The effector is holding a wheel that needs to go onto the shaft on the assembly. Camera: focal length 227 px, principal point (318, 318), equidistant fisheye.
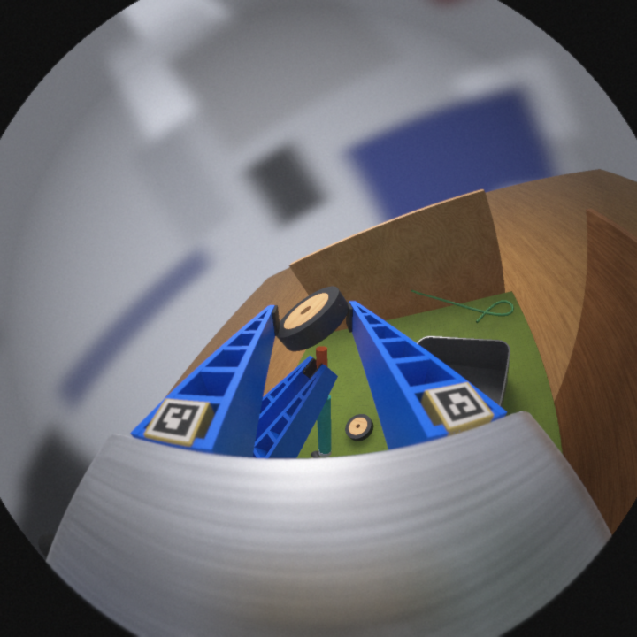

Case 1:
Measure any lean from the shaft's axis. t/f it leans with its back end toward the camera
true
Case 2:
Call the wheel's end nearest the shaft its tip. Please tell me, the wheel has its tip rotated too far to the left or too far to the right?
Too far to the right.
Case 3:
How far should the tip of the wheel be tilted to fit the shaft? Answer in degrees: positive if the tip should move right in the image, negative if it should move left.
-32°
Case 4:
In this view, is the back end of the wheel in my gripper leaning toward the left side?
Yes
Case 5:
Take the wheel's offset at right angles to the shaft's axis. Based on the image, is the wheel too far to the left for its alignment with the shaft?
Yes
